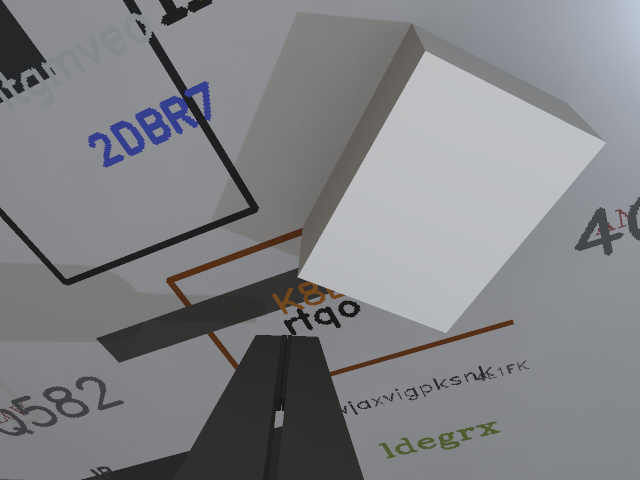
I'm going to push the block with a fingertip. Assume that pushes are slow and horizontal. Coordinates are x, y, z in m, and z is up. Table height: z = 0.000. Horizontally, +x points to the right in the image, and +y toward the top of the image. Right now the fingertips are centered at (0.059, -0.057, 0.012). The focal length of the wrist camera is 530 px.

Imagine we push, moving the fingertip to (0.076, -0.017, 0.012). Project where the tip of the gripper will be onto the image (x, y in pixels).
(359, 209)

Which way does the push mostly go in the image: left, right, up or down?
up

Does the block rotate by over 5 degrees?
Yes.
